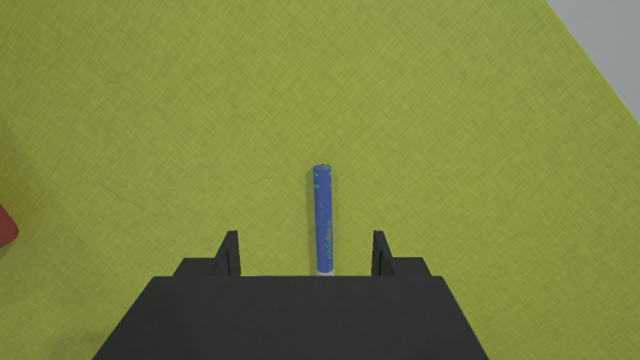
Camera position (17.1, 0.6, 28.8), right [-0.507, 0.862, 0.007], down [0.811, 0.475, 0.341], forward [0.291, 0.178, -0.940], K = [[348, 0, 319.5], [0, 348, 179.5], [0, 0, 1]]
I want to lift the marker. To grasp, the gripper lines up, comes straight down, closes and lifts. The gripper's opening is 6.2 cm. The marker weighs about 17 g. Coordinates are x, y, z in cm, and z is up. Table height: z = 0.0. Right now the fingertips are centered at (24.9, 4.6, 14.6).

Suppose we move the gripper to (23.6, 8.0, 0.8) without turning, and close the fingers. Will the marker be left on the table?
Yes.
